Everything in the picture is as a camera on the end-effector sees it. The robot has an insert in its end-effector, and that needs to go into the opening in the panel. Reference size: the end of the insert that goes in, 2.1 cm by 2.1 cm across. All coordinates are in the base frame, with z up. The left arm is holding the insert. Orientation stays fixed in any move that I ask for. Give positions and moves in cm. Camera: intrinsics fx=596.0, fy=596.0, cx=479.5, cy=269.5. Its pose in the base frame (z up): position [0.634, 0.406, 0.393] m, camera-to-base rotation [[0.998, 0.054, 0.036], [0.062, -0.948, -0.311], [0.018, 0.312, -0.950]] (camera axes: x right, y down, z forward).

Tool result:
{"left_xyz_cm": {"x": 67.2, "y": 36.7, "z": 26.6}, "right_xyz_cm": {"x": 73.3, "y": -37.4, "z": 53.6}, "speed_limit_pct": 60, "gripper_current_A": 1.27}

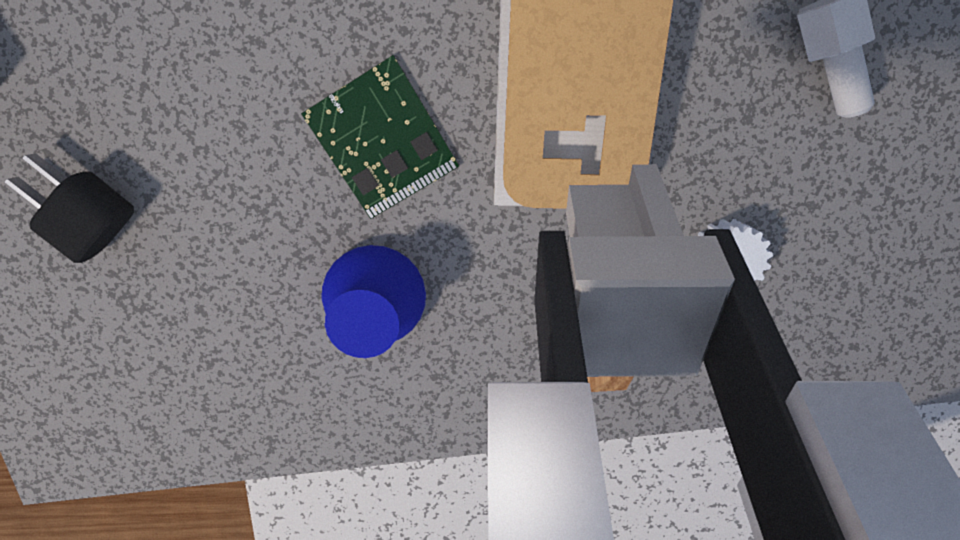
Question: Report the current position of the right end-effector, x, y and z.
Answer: {"x": 73.3, "y": -37.4, "z": 53.6}
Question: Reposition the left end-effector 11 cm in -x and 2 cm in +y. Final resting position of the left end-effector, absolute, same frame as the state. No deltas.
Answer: {"x": 56.2, "y": 38.7, "z": 26.6}
